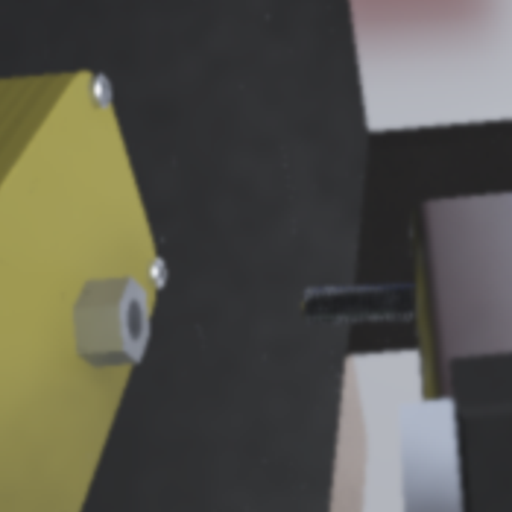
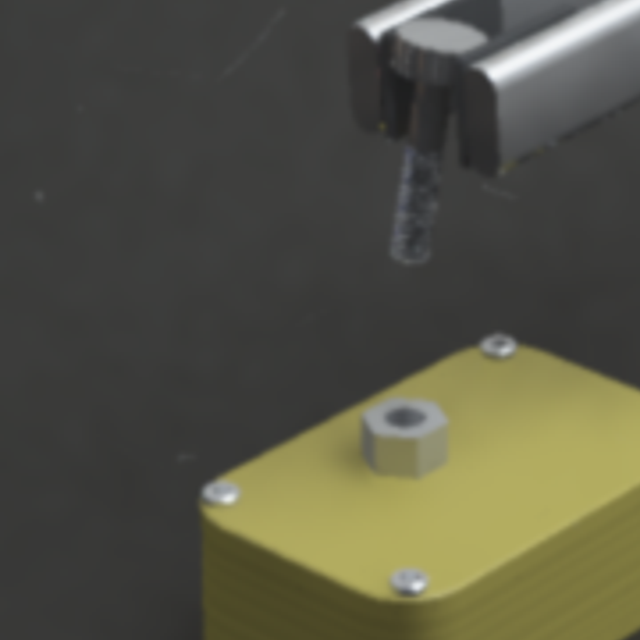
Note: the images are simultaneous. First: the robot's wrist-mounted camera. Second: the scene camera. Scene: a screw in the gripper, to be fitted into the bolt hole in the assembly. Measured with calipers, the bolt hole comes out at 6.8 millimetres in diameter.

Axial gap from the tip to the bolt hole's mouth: 28.2 mm
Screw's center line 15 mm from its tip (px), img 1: [398, 302]
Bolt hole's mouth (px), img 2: [404, 417]
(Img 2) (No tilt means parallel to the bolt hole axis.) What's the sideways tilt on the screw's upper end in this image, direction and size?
Right, 8.2°
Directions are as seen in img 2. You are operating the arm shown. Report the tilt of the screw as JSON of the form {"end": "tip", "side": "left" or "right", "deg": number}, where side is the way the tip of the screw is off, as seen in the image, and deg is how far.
{"end": "tip", "side": "left", "deg": 8.2}
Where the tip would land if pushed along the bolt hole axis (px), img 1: [133, 321]
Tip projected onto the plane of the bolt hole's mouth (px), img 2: [409, 416]
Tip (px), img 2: [409, 256]
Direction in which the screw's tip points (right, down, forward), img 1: [-0.98, 0.07, 0.16]
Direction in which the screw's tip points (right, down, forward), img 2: [-0.15, 0.96, 0.24]
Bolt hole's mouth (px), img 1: [134, 320]
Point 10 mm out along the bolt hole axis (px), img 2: [404, 361]
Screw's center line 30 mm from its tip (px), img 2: [436, 77]
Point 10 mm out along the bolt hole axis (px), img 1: [196, 314]
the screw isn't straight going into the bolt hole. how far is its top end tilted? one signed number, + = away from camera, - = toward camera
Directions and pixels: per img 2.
+3.4°
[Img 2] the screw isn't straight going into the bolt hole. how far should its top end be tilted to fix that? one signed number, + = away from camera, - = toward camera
-3.4°
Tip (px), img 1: [307, 306]
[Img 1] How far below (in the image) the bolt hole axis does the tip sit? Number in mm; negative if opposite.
0.3
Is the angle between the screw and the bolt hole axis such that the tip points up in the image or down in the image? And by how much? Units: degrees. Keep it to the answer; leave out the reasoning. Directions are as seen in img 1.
Up, 2.3°
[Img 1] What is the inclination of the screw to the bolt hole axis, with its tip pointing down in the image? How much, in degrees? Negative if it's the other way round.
-2.3
